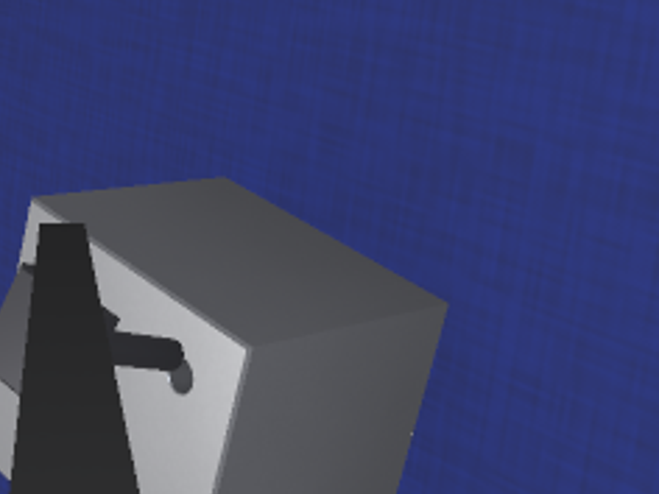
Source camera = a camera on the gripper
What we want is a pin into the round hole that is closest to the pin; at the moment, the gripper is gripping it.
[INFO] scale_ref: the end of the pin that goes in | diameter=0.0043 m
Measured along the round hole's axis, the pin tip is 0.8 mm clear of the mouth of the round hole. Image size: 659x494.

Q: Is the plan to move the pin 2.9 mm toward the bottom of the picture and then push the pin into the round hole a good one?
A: Not yet. Tilt the pin's back end 11° toward the bottom of the picture and 14° to the far side, pivoting on its tip. Then make that move, and guide it straight in.
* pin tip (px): [170, 354]
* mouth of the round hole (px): [179, 375]
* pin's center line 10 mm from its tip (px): [124, 349]
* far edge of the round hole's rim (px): [168, 378]
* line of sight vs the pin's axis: 36°
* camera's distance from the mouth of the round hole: 19.0 cm
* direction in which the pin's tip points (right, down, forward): [0.62, 0.26, 0.74]
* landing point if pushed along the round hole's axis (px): [174, 354]
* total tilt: 17°
